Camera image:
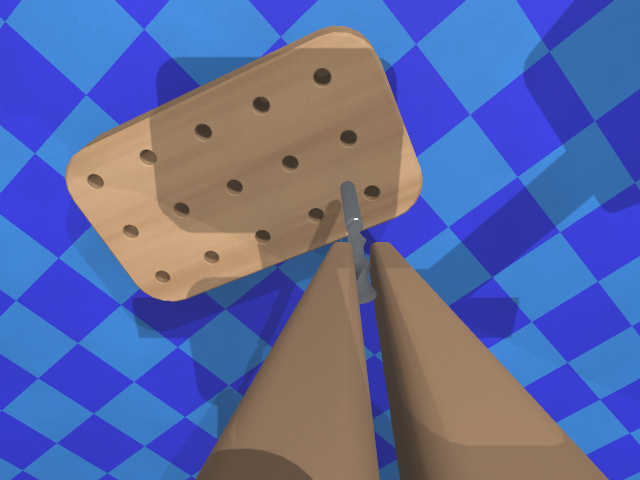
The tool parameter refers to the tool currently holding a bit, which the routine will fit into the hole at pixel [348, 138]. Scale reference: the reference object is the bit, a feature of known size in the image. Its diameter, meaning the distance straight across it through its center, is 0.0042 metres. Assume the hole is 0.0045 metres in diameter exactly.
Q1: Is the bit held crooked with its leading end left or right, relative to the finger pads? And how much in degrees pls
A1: left, 1°

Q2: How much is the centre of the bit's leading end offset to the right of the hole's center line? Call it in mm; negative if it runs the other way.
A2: -2.0

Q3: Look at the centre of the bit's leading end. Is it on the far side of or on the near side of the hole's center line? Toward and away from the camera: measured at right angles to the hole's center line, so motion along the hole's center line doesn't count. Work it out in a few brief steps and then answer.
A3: Leading end at (347, 187), hole at (348, 138)
Gap along the axis ≈ 4.7 mm
Pushed straight in, it lands at (346, 181)
Its miss has a component of 41.4 px to the far side
Scale that way ≈ 3.38 px/mm
Offset = 41.4 / 3.38 = 12.2 mm
Final answer: far side

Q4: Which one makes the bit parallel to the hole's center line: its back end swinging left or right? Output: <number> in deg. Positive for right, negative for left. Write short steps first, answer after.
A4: Leading end at (347, 187)
50 mm back along its center line: (365, 289)
If it were straight, that would be at (359, 289)
The difference has a component of 6.1 px right
At about 5.2 px/mm, that's 6.1 / 5.2 = 1.2 mm
Its back end leans asin(1.2 / 50) = 1° that way, so its leading end points left
Final answer: -1

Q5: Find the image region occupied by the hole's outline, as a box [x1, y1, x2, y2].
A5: [340, 130, 356, 146]

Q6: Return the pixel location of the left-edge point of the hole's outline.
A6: (340, 140)

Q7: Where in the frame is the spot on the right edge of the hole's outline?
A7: (356, 137)

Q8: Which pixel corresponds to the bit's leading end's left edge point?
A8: (341, 188)

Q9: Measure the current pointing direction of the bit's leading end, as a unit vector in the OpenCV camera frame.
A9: [-0.02, -0.48, 0.88]

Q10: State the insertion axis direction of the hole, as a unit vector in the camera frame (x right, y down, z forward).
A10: [0.00, -0.48, 0.88]

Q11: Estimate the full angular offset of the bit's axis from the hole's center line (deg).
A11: 1°

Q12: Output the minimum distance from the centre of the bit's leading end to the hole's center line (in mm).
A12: 12.4 mm
